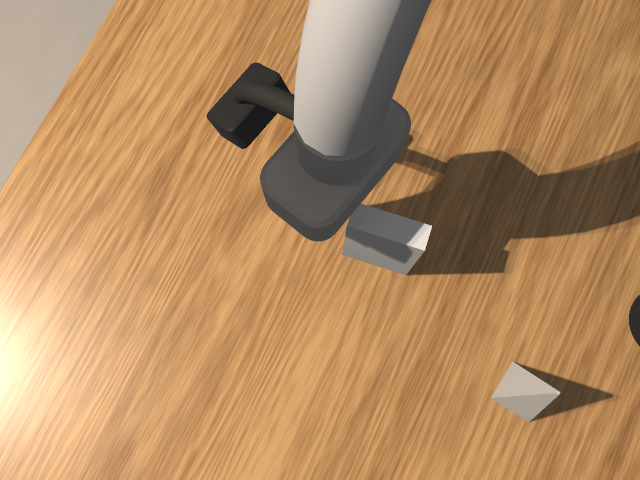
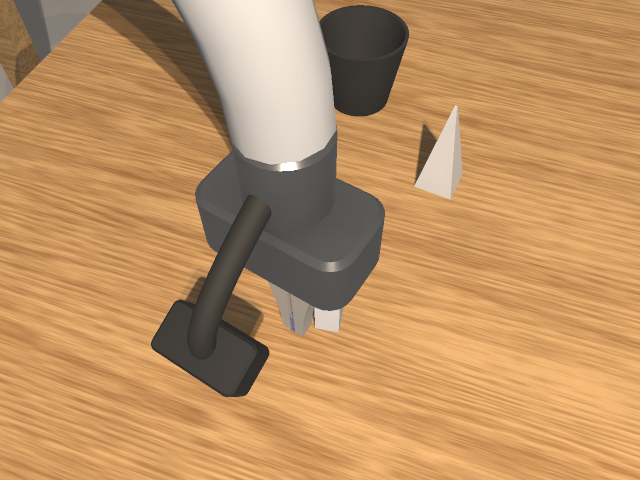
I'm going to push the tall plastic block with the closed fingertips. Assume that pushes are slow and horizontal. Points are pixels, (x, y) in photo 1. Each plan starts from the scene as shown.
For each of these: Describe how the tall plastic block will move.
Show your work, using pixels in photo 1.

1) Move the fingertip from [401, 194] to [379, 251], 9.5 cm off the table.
Center of mass: [382, 241]
The push is 9.5 cm up, and the edge of the base is 0.9 cm past the center of mass.
Tipping takes table friction over about 0.1, and most tables have more.
Answer: It starts to tip over.

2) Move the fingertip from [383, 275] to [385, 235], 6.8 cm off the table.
Center of mass: [382, 241]
The push is 6.8 cm up, and the edge of the base is 1.1 cm past the center of mass.
Tipping takes table friction over about 0.2, and most tables have more.
Answer: It starts to tip over.
